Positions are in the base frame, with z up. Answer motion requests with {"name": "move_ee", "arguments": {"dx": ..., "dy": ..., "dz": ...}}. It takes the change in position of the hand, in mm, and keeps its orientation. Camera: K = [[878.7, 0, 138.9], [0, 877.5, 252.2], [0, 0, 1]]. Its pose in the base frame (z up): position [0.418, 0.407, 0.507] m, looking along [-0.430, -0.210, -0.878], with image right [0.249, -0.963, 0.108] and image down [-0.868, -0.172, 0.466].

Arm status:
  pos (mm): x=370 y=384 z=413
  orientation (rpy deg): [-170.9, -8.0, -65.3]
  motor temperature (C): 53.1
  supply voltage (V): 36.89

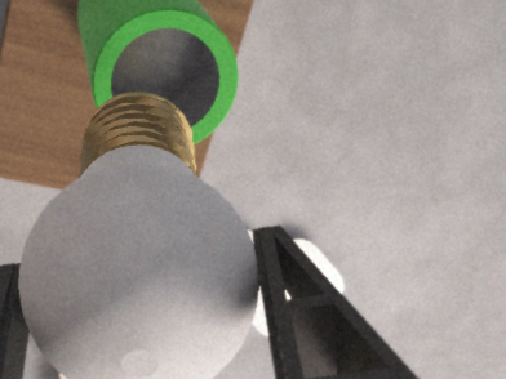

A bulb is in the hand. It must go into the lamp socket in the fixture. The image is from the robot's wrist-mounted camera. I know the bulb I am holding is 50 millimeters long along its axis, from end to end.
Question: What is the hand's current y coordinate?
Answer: 384 mm

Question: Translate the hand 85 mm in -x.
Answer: {"name": "move_ee", "arguments": {"dx": -85, "dy": 0, "dz": 0}}

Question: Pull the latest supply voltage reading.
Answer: 36.89 V
